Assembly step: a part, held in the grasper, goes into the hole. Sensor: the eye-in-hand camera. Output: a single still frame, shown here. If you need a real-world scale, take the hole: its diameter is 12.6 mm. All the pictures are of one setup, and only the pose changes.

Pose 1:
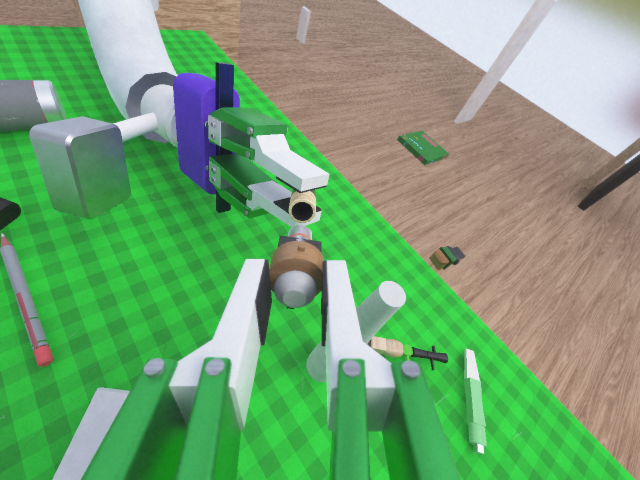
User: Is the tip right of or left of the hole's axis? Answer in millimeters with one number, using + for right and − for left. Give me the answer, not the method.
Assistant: 0.0

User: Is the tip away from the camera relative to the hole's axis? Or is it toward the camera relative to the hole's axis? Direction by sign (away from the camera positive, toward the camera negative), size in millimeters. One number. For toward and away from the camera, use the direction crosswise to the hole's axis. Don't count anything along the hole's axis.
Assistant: 0.0
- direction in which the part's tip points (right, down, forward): [-0.01, -0.55, 0.83]

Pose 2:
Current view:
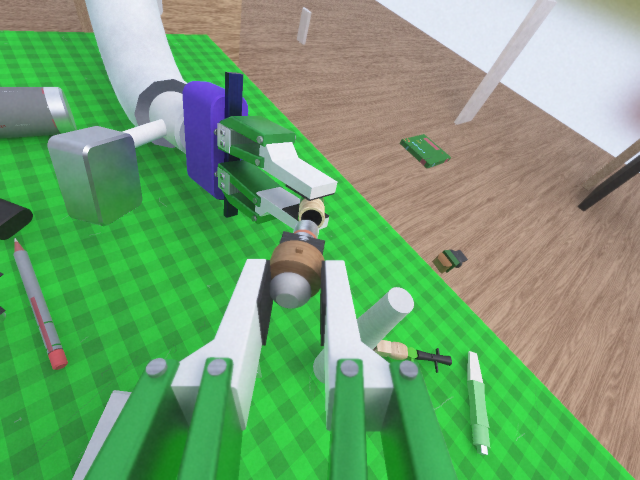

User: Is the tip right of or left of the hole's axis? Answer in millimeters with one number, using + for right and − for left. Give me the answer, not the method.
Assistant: -2.2

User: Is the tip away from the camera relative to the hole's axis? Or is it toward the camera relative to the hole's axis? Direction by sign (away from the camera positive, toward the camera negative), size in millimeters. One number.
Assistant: -9.3
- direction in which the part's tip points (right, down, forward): [0.13, -0.63, 0.76]

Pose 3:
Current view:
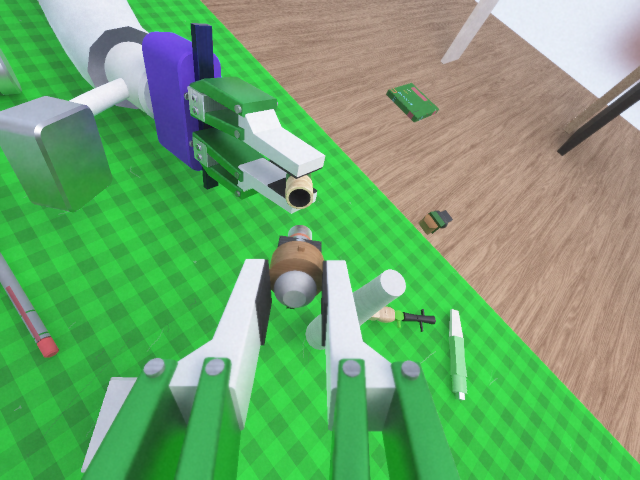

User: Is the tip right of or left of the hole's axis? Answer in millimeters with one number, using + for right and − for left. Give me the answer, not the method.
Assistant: -0.4

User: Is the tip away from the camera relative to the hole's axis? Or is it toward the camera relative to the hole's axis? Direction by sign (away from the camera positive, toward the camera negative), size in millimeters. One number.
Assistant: 3.9
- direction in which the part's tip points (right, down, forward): [-0.01, -0.55, 0.83]

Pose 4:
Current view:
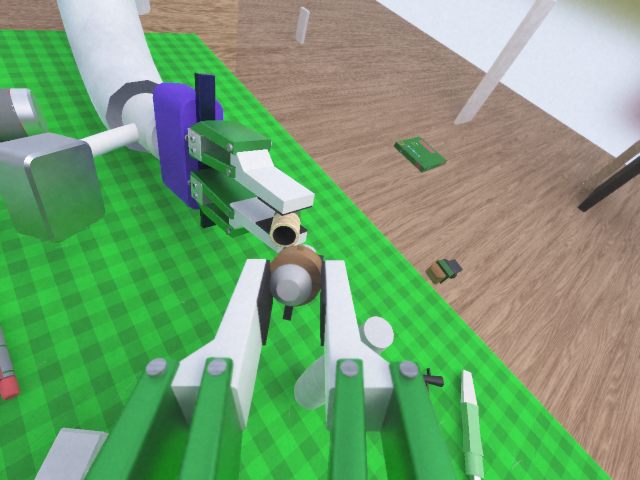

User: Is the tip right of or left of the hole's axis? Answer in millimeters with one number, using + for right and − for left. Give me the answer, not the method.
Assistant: 12.3

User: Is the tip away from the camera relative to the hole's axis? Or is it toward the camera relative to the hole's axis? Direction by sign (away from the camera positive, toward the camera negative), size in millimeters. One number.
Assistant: 5.3
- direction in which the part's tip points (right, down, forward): [0.09, -0.24, 0.97]

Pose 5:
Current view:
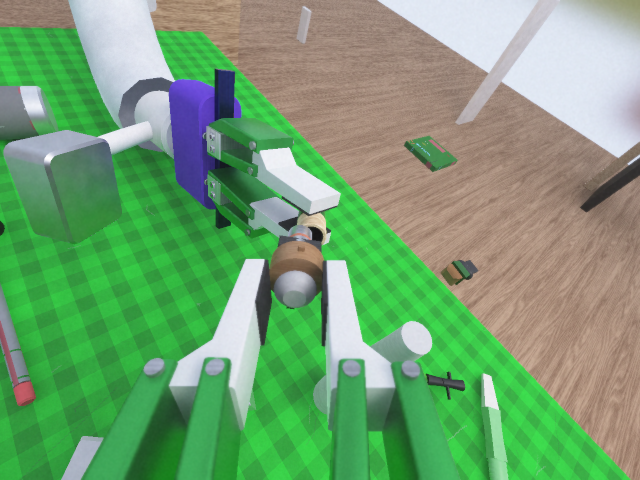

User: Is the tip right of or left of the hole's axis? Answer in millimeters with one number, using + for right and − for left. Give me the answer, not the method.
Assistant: -5.7

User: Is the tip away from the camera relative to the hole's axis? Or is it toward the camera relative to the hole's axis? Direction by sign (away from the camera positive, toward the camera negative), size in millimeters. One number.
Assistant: -2.0
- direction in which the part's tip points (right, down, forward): [-0.01, -0.55, 0.83]

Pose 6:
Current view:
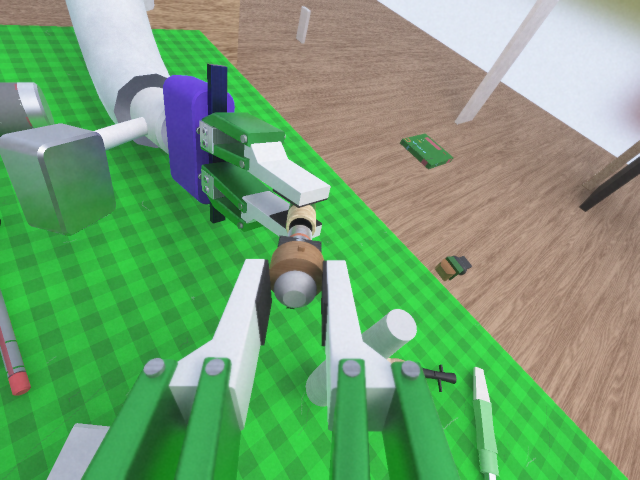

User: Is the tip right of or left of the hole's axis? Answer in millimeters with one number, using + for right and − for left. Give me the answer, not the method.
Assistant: 0.0

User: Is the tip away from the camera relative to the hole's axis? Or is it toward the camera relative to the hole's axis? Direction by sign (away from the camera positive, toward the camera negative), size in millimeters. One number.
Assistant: 0.0
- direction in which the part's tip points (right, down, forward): [-0.01, -0.55, 0.83]

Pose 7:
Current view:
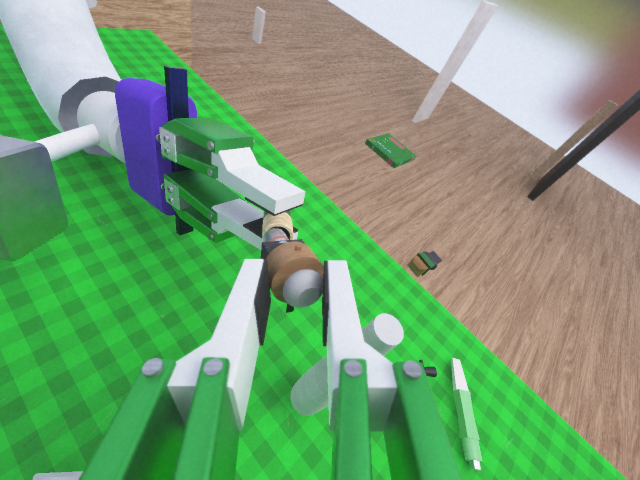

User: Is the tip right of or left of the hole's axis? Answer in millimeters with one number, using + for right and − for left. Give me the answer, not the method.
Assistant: -2.3

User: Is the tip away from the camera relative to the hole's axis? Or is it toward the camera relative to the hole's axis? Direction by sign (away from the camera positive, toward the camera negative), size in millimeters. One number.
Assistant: -0.3
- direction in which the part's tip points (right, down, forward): [-0.42, -0.50, 0.76]
